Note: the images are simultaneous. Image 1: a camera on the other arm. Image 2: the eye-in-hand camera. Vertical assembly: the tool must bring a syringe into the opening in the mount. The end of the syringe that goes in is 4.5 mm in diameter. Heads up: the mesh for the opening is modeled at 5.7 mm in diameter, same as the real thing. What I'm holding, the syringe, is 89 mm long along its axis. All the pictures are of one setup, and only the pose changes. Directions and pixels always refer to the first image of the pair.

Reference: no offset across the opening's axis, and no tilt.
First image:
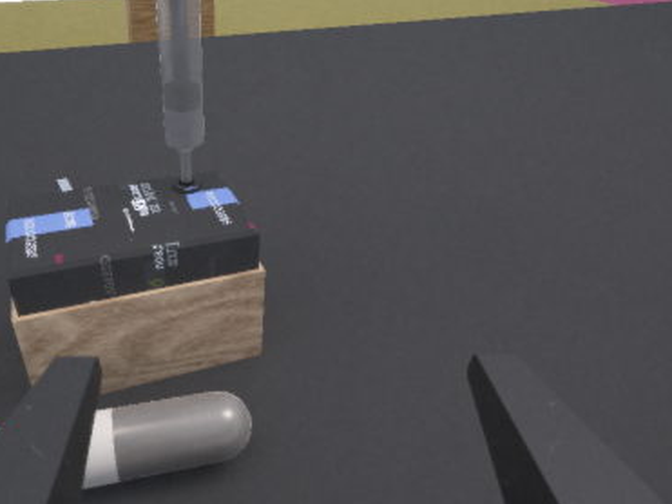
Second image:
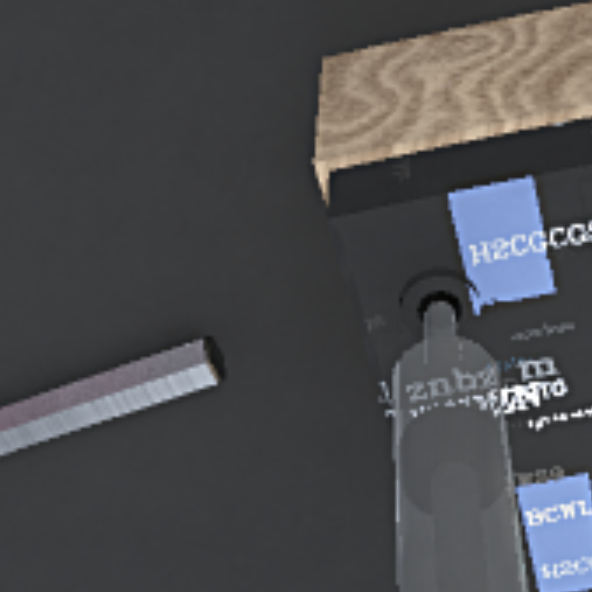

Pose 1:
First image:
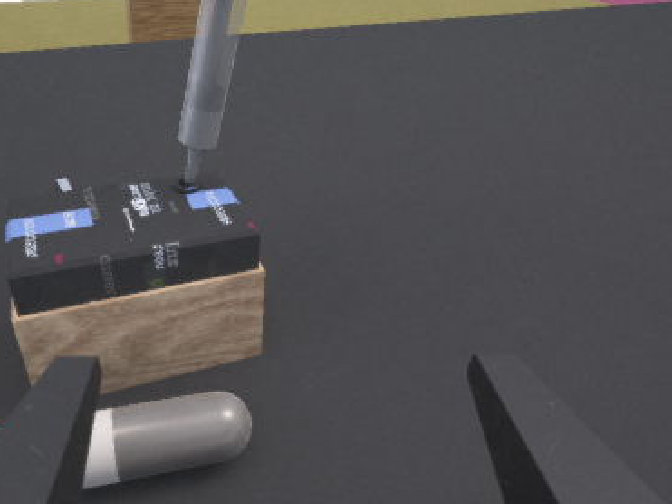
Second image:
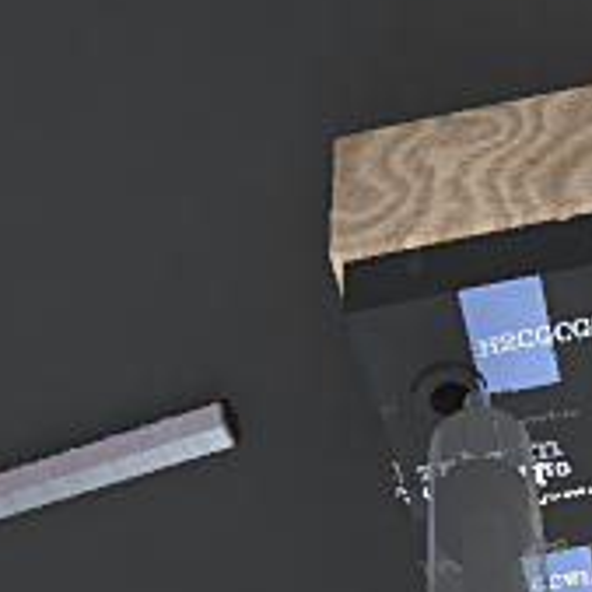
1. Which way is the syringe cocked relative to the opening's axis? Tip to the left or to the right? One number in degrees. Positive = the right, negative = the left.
-12
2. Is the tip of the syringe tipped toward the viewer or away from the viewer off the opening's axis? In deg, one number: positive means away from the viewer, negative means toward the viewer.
-3
